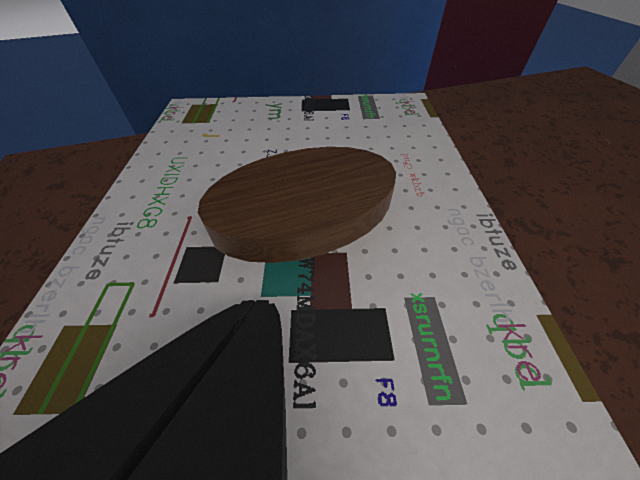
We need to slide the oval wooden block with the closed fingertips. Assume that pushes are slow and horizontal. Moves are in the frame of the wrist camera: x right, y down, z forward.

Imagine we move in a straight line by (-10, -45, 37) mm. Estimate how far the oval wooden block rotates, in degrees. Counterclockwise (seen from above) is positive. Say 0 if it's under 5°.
-12

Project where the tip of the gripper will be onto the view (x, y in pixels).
(254, 227)

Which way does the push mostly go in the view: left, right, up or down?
up
